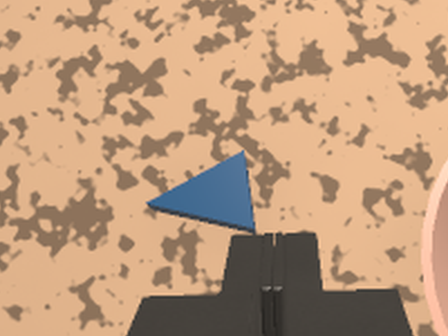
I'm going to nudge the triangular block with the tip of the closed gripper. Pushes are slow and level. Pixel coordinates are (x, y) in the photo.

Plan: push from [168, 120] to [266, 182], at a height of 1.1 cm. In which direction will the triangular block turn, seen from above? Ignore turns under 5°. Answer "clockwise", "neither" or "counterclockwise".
clockwise

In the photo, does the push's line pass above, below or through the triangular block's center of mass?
Above it

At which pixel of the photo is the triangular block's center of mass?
[216, 197]

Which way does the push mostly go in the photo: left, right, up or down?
right
